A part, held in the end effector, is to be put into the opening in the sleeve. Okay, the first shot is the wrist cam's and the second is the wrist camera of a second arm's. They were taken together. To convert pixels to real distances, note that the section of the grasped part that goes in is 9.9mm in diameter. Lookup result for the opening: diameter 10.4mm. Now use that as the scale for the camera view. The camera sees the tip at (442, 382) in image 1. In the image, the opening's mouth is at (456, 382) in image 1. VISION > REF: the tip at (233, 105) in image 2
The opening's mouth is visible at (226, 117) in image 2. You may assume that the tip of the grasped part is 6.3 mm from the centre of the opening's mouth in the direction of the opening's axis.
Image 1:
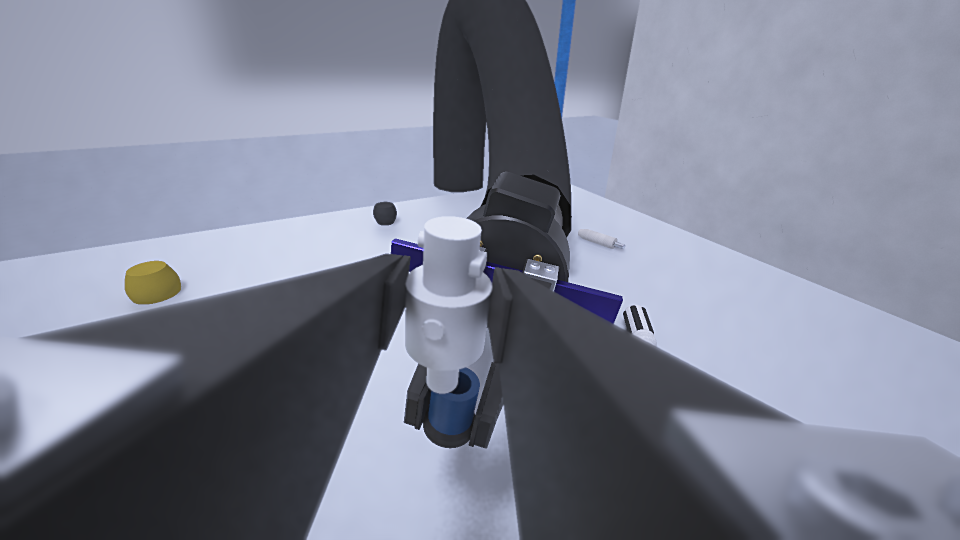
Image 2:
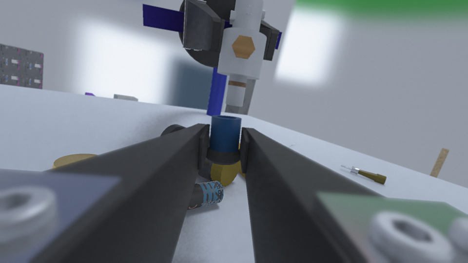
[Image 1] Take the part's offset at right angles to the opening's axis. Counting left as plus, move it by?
-4.7 mm

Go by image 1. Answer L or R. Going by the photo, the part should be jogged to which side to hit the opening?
R

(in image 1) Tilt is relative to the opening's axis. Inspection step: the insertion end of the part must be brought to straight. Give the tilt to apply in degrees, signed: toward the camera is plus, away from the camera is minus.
-2°

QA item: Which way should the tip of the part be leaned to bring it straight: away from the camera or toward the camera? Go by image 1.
The tip should be leaned 2° away from the camera.

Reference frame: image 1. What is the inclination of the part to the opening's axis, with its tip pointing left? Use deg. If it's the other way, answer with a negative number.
-3

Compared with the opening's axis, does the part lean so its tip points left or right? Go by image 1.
right

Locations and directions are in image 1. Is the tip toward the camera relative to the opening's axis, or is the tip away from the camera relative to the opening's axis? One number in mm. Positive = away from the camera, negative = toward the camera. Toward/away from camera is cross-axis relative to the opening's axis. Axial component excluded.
-6.8

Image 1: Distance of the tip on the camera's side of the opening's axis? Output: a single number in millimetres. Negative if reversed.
6.8
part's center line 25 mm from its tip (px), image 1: (446, 318)
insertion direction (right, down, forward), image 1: [-0.15, 0.84, 0.52]
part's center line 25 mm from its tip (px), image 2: (241, 59)
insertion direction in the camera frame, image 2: [-0.09, 0.98, 0.18]
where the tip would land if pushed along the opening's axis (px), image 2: (232, 116)
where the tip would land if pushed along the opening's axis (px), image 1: (440, 395)

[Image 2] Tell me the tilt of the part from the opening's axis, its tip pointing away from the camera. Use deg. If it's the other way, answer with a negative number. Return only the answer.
1

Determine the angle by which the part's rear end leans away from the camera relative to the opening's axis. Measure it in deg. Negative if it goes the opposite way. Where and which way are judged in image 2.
-1
